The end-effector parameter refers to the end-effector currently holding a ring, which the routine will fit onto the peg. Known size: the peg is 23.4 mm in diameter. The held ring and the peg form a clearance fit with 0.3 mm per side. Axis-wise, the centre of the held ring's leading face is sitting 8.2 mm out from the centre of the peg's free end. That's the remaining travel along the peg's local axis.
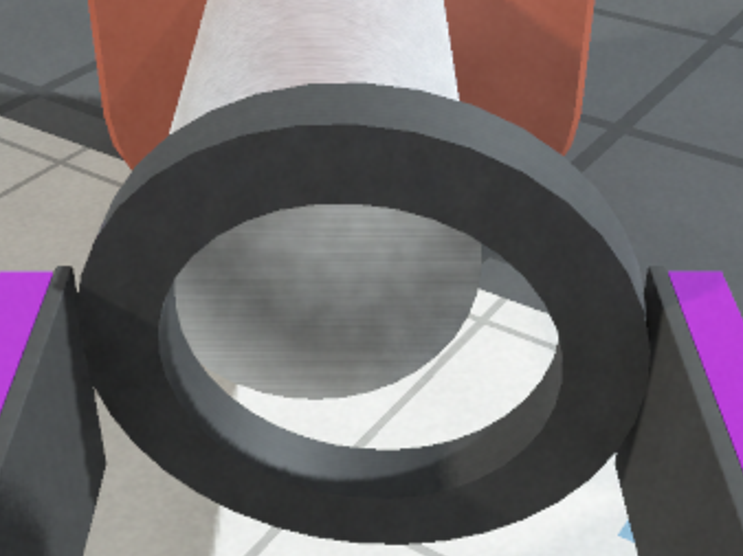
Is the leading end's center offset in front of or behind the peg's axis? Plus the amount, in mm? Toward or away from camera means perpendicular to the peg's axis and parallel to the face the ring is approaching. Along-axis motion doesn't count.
2 mm in front
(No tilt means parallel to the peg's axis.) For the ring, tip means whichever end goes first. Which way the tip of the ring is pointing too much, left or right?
It points too much to the right.
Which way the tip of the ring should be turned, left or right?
It should be turned to the left.
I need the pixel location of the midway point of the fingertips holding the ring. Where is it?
(360, 369)
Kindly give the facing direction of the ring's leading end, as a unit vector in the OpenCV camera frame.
[0.11, -0.66, 0.75]
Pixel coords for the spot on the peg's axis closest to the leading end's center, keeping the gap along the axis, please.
(307, 341)
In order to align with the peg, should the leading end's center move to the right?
No
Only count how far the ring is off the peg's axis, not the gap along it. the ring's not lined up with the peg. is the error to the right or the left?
to the right
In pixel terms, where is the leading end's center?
(365, 318)
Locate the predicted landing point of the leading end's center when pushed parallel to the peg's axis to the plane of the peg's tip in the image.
(364, 247)
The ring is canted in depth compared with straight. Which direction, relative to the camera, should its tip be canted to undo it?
Away from the camera
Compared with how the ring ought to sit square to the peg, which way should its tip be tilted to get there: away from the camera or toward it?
Away from the camera
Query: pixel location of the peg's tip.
(311, 269)
